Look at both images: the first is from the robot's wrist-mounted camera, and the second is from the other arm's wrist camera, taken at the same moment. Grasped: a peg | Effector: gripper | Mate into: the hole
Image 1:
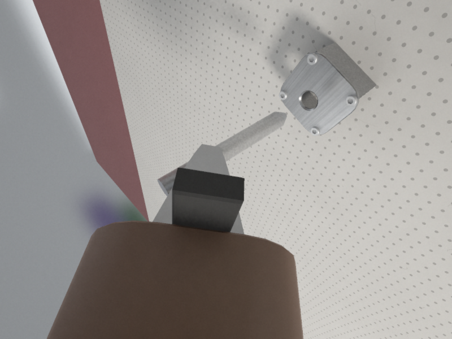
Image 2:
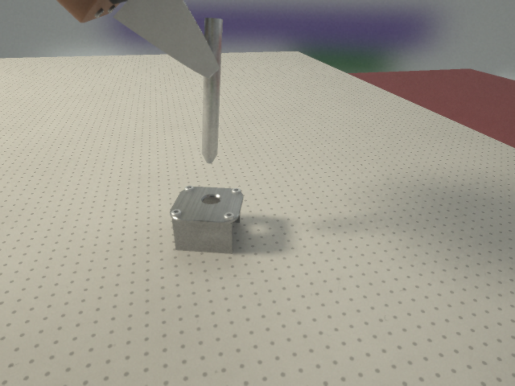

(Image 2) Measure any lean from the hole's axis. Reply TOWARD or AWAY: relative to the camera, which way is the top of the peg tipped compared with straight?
AWAY
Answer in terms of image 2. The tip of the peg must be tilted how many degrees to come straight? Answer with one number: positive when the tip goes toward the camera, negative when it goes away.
-8.0°
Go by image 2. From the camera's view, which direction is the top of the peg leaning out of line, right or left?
Right
